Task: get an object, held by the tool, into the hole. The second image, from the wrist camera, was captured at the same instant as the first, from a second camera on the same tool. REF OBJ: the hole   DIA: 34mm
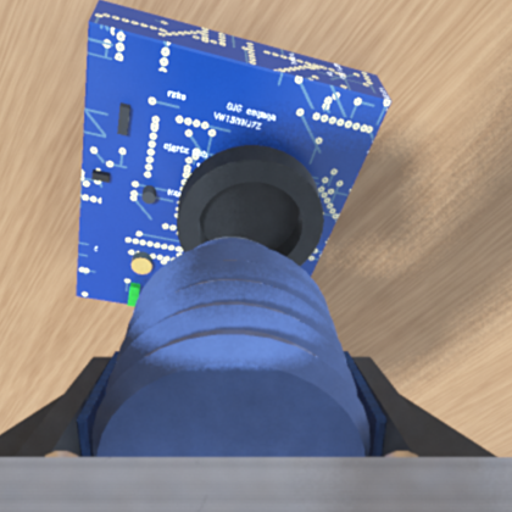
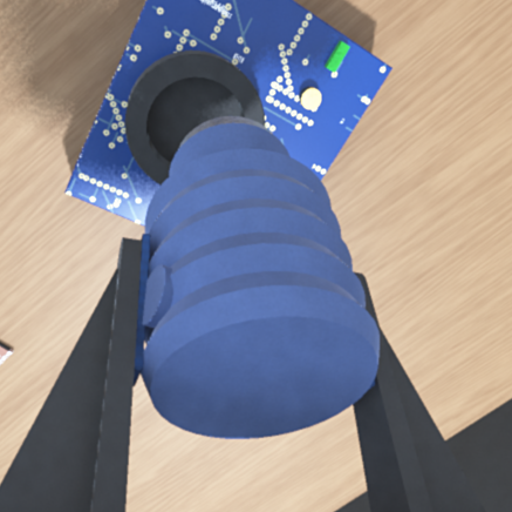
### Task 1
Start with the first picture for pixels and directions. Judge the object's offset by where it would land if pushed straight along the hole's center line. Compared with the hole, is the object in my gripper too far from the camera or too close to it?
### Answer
It's too close to the camera.
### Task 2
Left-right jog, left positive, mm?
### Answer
-7.1 mm
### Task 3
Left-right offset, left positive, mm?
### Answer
7.1 mm
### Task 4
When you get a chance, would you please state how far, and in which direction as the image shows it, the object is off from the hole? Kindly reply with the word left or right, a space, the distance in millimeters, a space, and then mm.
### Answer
left 7.1 mm
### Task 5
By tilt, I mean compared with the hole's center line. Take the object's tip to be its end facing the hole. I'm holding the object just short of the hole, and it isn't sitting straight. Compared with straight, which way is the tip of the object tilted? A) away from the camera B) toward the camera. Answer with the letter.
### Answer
A
